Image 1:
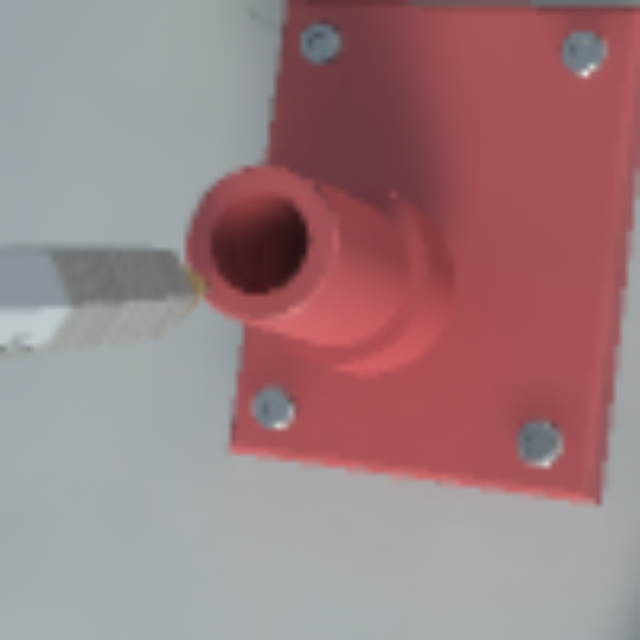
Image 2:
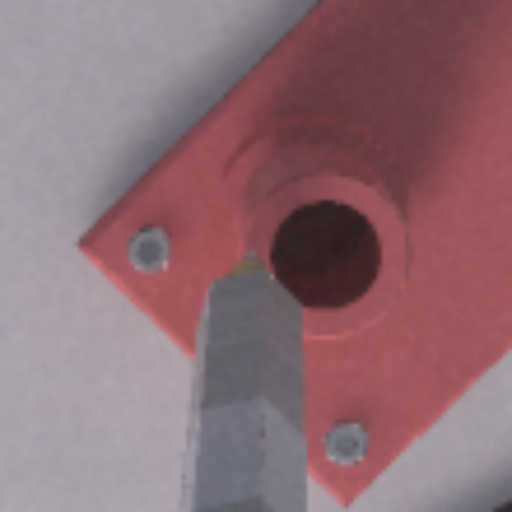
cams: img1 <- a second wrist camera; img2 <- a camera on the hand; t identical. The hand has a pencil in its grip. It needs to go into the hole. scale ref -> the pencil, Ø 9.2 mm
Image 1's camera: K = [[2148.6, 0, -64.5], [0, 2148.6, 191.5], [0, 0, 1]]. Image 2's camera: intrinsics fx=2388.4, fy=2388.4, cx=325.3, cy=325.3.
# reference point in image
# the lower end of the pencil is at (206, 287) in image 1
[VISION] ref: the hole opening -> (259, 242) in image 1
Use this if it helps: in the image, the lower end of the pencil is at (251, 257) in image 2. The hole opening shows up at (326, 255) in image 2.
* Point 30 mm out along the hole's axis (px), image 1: (131, 193)
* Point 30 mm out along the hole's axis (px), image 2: (347, 314)
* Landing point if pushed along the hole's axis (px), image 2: (251, 256)
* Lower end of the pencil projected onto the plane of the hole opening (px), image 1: (207, 287)
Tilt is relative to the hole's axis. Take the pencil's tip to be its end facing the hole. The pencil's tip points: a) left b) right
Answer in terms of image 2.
b
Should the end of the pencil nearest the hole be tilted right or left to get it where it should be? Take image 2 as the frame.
left
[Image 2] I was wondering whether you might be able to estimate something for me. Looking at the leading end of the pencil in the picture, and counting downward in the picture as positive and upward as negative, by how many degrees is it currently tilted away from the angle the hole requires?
-9°
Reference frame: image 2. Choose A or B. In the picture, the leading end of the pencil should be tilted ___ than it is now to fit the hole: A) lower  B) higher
A
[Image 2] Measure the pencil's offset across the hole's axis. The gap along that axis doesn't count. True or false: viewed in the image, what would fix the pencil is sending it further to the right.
True
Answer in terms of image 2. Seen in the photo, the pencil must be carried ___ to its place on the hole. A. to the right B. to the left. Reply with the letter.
A
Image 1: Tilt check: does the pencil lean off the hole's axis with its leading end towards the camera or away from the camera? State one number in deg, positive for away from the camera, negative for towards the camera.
7
